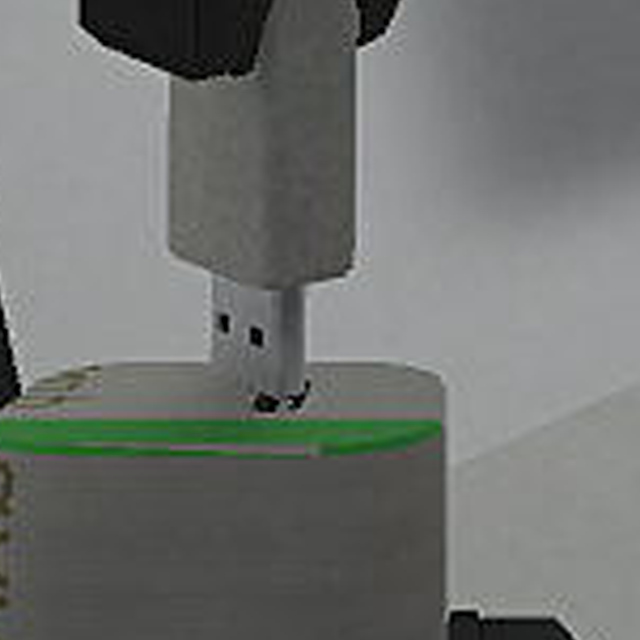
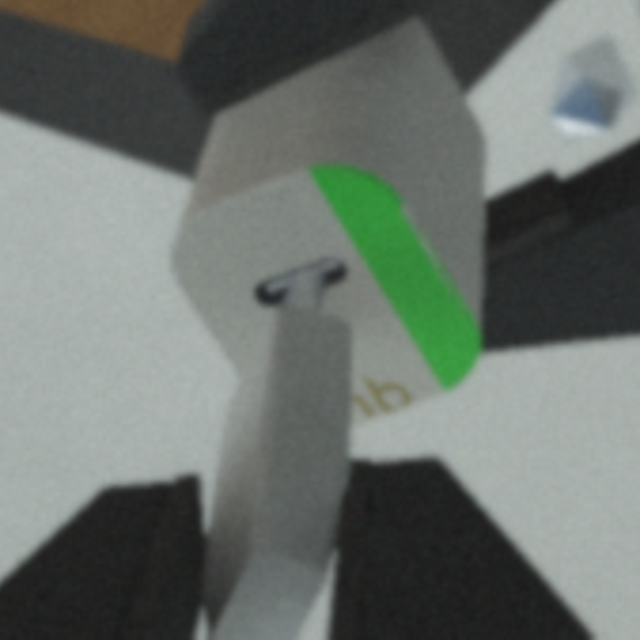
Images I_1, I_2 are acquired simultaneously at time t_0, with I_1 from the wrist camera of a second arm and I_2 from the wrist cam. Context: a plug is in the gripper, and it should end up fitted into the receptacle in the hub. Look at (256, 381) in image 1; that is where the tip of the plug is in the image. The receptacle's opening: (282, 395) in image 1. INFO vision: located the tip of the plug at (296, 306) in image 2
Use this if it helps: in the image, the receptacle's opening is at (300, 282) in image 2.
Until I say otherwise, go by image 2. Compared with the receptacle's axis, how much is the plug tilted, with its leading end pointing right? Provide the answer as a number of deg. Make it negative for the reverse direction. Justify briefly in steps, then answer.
Leading end at (296, 306)
20 mm back along its center line: (277, 503)
If it were straight, that would be at (251, 515)
The difference has a component of 22.3 px right
At about 14.42 px/mm, that's 22.3 / 14.42 = 1.5 mm
Its rear end leans asin(1.5 / 20) = 4° that way, so its leading end points left
So: -4
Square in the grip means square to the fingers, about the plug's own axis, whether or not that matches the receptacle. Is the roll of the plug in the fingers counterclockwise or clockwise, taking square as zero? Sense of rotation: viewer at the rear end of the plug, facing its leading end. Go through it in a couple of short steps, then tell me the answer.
Across its leading end, its midline runs from (282, 302) to (309, 311)
Square in the fingers, that would run from (281, 308) to (310, 305)
So it's rolled about 28° clockwise
So: clockwise
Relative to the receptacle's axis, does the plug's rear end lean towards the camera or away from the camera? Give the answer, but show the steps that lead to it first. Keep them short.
If it were straight, the plug would be seen about 43° from end-on
It's seen about 39° from end-on
Its rear end leans 43 - 39 = 4° towards the camera, so its leading end points away from the camera
So: towards
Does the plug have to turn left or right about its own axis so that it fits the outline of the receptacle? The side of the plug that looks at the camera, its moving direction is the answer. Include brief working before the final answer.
Across its leading end, its midline runs from (282, 302) to (309, 311)
Matched to the receptacle, that would run from (288, 295) to (303, 317)
So it's rolled about 40° left
So: right
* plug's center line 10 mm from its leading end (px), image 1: (258, 213)
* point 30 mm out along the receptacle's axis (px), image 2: (227, 624)
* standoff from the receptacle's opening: 0.5 mm
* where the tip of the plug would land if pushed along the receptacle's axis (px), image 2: (296, 302)
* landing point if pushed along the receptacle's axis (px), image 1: (256, 390)
